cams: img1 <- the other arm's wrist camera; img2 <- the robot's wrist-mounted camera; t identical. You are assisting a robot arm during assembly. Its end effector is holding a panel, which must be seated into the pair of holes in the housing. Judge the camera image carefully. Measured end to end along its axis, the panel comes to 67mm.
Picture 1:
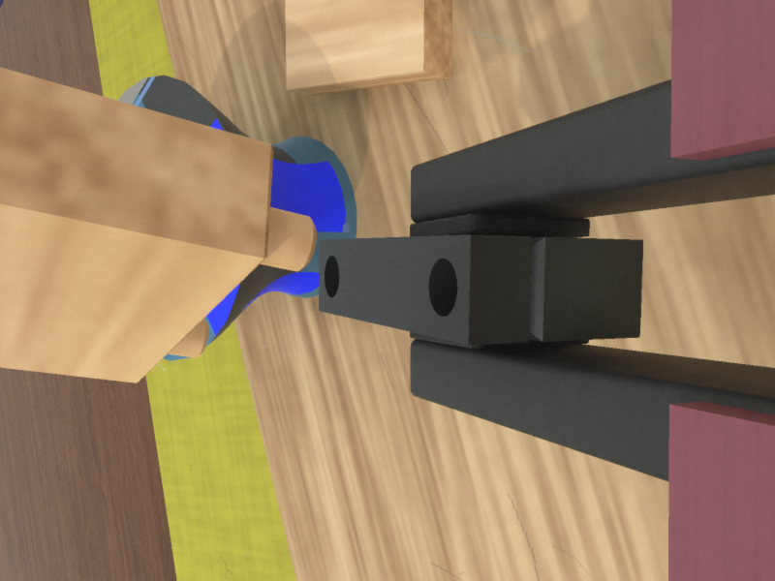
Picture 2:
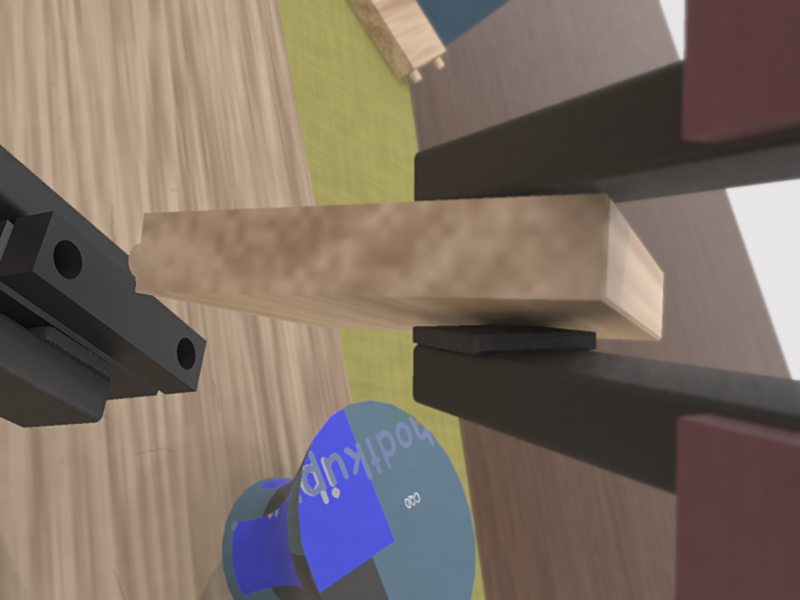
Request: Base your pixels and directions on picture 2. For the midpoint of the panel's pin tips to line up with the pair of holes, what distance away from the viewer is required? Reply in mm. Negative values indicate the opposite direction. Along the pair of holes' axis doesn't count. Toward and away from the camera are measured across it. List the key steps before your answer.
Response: Picture 2: tip at (213, 279), pair of holes at (133, 311)
Picture 1: tip at (247, 299), pair of holes at (378, 281)
Let g be the gap along the axis, d the offset away from picture 2's camera, and s the offset downward in picture 2
s ≈ -3.4 mm
In picture 2 it looks 12.9 mm out along the axis: 0.8 g + 0.6 d + 0.01 s = 12.9
In picture 1 it looks 2.0 mm across the axis (down is positive): 0.54 d - 0.84 s = 2.0
Solving: g = 17.4 mm, d = -1.6 mm
Answer: 1.6
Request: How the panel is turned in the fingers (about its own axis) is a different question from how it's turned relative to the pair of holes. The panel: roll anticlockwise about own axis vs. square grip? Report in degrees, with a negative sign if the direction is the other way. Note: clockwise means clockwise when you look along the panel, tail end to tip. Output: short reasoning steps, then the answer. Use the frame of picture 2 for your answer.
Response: Across its tip, its midline runs from (211, 295) to (215, 264)
Square in the fingers, that would run from (213, 295) to (213, 263)
So it's rolled about 9° clockwise
Answer: -9
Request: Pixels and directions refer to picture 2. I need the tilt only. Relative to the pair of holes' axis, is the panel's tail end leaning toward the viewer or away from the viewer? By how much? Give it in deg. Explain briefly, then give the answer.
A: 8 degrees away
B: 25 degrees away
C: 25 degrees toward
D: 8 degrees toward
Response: If it were straight, the panel would be seen about 59° from end-on
It's seen about 51° from end-on
Its tail end leans 59 - 51 = 8° toward the viewer, so its tip points away from the viewer
Answer: D
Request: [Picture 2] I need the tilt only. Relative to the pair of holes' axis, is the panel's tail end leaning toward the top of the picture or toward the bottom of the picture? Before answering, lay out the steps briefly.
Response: Tip at (213, 279)
50 mm back along its center line: (510, 281)
If it were straight, that would be at (518, 234)
The difference has a component of 45.3 px toward the bottom of the picture
At about 7.24 px/mm, that's 45.3 / 7.24 = 6.3 mm
Its tail end leans asin(6.3 / 50) = 7° that way, so its tip points toward the top of the picture
Answer: down
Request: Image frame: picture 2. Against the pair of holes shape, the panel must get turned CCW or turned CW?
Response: CW
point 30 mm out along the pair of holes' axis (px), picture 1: (125, 281)
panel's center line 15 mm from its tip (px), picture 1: (106, 274)
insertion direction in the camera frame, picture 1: [0.91, -0.01, 0.42]
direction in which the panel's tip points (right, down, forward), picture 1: [0.87, 0.18, 0.46]
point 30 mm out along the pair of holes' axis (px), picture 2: (290, 289)
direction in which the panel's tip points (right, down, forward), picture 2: [-0.90, -0.02, 0.43]
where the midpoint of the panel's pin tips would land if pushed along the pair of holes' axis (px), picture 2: (124, 292)
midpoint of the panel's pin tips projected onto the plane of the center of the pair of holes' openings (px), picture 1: (388, 297)
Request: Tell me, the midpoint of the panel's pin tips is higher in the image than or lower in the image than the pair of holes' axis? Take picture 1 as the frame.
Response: lower
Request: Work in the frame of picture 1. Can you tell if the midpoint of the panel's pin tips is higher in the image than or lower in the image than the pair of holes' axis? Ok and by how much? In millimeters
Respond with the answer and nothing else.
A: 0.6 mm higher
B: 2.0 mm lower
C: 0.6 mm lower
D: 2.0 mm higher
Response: B
